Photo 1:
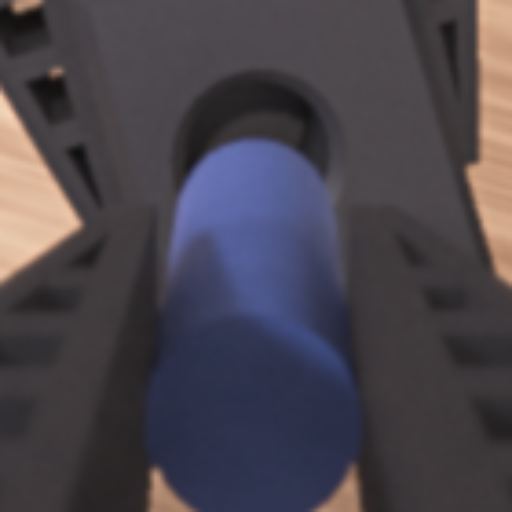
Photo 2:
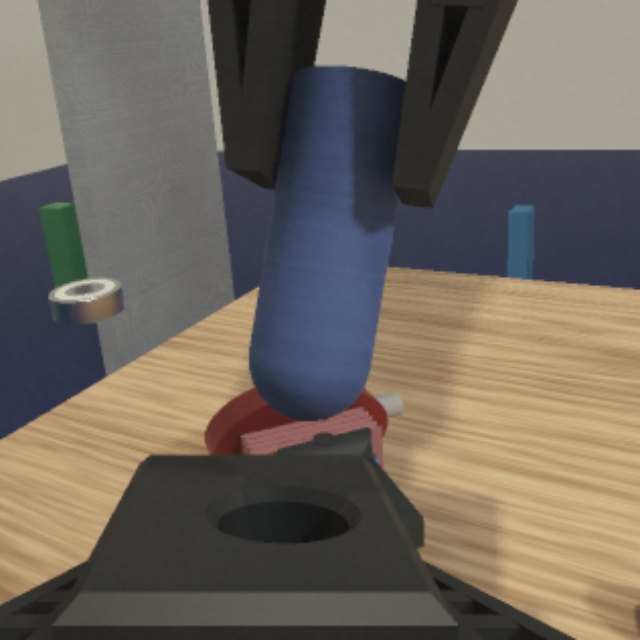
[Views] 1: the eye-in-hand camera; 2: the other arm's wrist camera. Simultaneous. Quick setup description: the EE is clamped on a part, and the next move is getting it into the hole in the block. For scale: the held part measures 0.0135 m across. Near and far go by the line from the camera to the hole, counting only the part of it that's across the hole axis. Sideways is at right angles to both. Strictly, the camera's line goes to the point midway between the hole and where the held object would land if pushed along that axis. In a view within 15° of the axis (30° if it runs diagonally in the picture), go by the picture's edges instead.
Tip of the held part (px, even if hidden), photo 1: [256, 194]
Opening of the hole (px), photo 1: [259, 159]
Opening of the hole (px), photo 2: [282, 511]
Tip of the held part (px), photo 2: [299, 418]
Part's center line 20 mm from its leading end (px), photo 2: [328, 240]
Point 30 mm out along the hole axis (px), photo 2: [283, 244]
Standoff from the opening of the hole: 10.7 mm
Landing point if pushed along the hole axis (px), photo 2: [299, 513]
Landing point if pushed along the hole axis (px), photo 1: [240, 160]
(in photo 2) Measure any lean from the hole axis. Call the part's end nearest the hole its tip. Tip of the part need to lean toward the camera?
No
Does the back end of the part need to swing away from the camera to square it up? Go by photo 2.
No
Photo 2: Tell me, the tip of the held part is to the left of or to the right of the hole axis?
Right
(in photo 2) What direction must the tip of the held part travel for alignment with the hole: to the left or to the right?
Left
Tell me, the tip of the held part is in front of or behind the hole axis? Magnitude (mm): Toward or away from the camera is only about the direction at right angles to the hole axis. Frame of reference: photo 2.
In front, 0.4 mm
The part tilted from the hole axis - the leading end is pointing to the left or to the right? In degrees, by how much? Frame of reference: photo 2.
Left, 9.1°
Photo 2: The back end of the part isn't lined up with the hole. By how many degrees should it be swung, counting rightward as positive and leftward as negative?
-9.1°
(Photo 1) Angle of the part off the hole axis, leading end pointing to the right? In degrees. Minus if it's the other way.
9.3
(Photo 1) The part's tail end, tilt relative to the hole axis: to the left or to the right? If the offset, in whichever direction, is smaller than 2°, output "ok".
Left
